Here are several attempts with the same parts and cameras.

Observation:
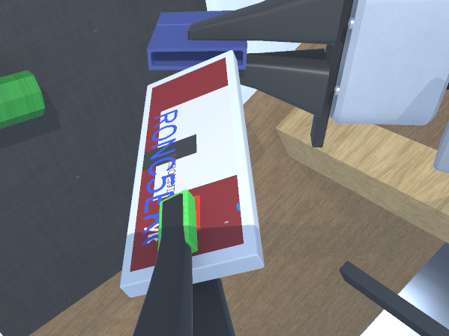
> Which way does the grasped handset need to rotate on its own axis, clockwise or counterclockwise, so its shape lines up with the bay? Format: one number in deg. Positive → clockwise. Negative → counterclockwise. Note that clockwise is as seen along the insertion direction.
23
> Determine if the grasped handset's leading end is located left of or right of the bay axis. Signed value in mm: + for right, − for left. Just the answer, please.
-1.3
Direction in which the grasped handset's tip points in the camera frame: [0.07, -0.71, 0.70]
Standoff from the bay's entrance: 11.7 mm

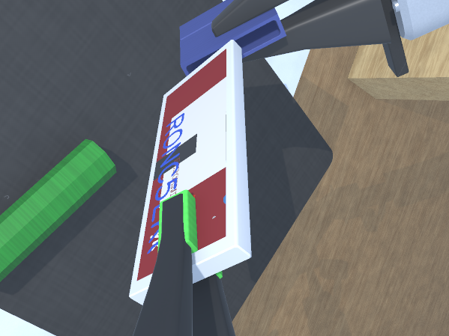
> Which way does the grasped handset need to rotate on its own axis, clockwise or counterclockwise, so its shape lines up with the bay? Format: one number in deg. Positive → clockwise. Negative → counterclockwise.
15
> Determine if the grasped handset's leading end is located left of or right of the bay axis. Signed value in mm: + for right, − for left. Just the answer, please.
-16.7
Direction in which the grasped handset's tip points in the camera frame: [0.12, -0.72, 0.69]
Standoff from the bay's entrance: 2.8 mm

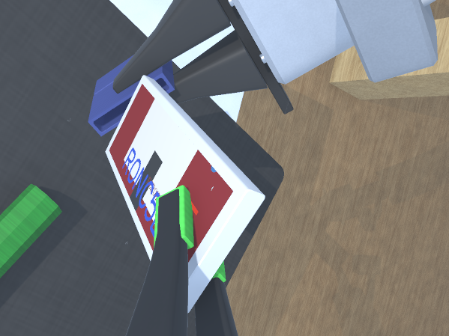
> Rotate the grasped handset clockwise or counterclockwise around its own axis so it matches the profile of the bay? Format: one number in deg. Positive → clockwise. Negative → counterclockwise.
26
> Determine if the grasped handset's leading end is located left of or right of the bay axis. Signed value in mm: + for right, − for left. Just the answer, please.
-0.1
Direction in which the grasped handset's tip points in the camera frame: [-0.25, -0.49, 0.83]
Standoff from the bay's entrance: 12.0 mm

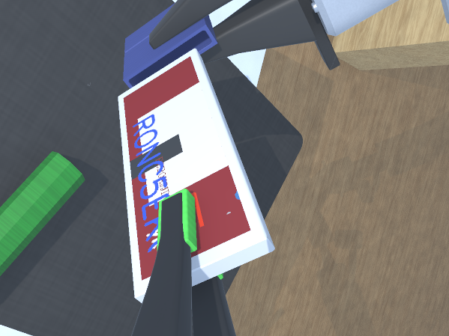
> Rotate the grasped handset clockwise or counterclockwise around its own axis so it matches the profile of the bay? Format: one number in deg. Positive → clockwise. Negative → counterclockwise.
-3
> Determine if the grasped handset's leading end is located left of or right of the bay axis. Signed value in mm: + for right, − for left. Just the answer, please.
-5.9
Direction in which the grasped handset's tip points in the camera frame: [-0.09, -0.69, 0.72]
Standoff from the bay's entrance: 9.6 mm

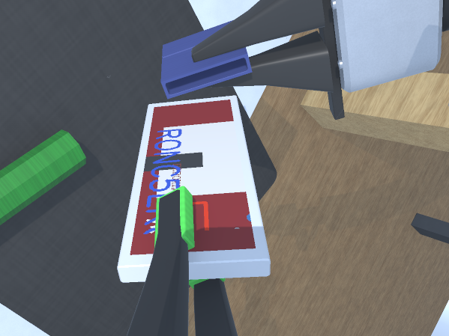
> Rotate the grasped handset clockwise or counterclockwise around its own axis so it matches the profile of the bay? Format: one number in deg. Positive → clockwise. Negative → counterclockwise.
-12
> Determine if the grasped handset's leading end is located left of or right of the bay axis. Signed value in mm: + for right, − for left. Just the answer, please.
-8.8
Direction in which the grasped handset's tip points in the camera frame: [0.08, -0.58, 0.81]
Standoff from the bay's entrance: 29.1 mm

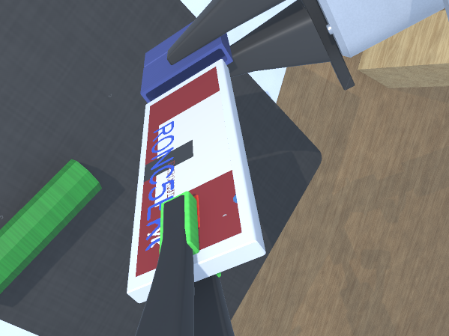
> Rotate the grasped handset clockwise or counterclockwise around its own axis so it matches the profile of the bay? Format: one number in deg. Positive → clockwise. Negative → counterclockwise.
0
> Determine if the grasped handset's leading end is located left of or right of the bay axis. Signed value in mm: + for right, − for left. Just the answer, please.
0.0
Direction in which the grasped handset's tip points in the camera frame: [0.04, -0.66, 0.75]
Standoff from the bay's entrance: 10.8 mm

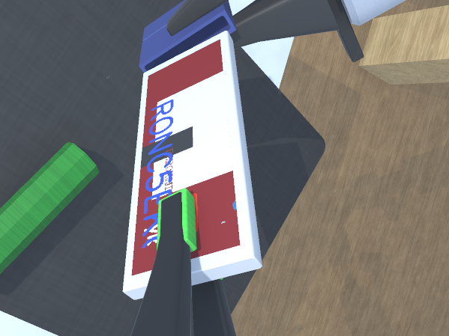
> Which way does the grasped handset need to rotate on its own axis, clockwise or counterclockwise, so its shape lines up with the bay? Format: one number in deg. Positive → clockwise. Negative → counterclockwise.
-3
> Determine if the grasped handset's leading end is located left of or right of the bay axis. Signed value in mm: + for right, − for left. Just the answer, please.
0.0
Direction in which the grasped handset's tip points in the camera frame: [0.05, -0.77, 0.64]
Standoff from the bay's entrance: 11.2 mm

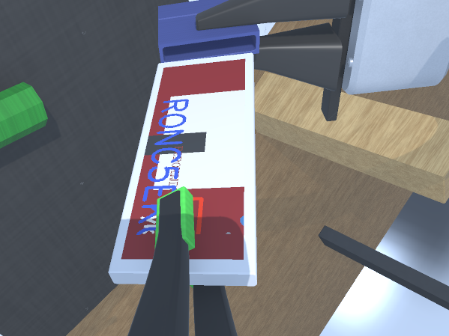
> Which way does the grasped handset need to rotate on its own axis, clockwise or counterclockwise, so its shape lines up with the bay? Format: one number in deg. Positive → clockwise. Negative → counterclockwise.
3
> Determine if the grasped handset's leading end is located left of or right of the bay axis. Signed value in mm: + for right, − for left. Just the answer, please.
-3.3
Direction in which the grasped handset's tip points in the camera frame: [0.15, -0.74, 0.65]
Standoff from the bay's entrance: 13.8 mm
